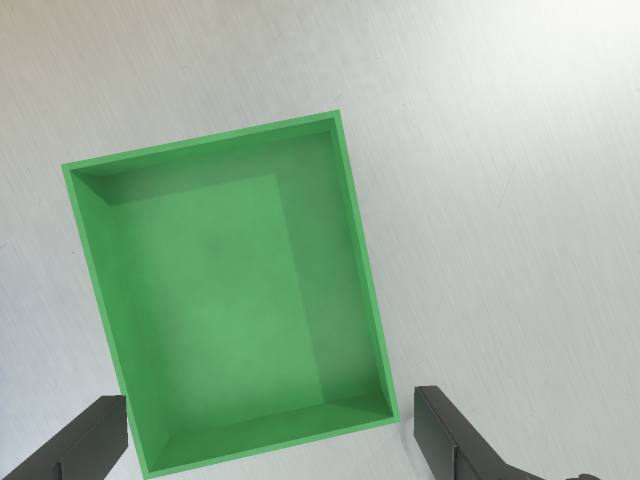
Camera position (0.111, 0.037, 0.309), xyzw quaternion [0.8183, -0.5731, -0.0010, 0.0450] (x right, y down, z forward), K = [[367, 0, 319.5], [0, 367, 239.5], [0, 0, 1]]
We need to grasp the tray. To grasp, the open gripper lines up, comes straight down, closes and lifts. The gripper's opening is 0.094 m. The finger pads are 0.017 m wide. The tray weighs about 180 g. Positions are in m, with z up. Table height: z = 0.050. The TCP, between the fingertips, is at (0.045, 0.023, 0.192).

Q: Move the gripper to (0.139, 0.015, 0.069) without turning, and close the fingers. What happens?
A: It's held firmly, and lifts cleanly.

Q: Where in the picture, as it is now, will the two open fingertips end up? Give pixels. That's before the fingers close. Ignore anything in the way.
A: (277, 183) and (420, 183)

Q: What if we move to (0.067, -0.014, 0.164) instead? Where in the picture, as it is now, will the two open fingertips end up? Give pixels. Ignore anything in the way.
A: (266, 359) and (493, 354)

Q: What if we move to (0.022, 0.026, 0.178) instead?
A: (117, 453) and (372, 443)
